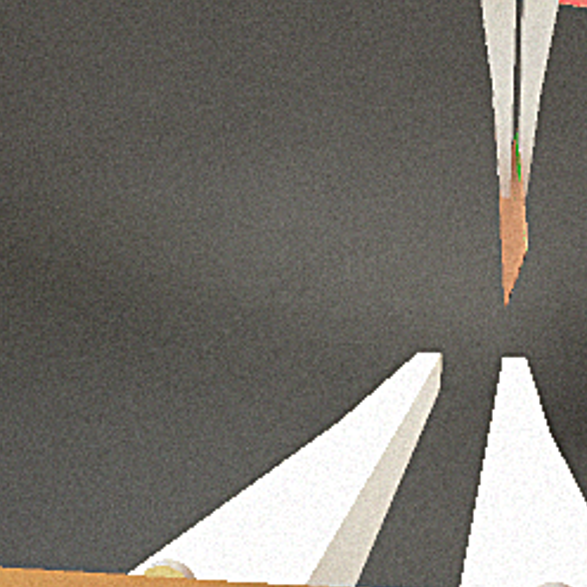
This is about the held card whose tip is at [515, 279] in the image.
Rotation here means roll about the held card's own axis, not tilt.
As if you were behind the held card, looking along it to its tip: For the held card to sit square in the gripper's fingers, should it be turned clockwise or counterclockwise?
Clockwise
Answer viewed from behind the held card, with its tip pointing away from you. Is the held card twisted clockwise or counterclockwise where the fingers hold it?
Counterclockwise
